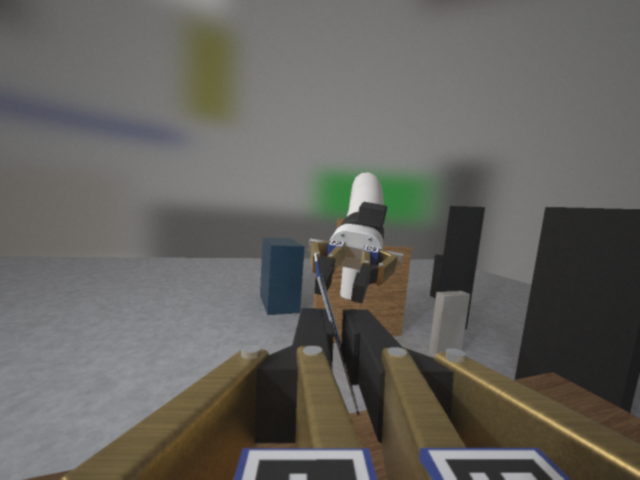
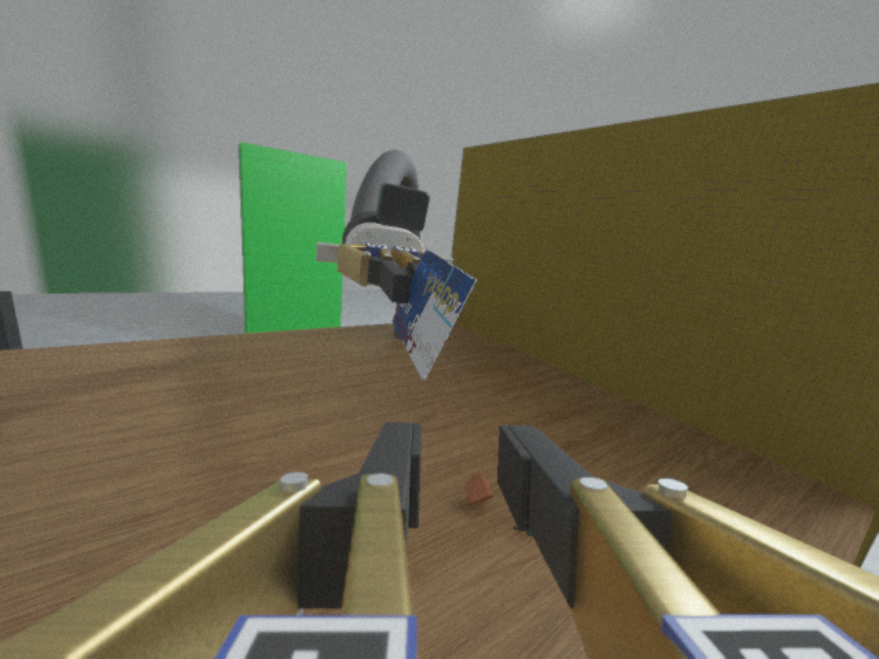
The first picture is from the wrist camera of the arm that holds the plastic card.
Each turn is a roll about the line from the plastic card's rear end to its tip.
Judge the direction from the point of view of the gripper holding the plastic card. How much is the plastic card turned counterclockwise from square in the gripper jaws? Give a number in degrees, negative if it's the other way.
18
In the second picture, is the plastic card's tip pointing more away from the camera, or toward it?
toward
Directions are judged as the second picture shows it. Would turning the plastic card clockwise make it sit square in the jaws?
no
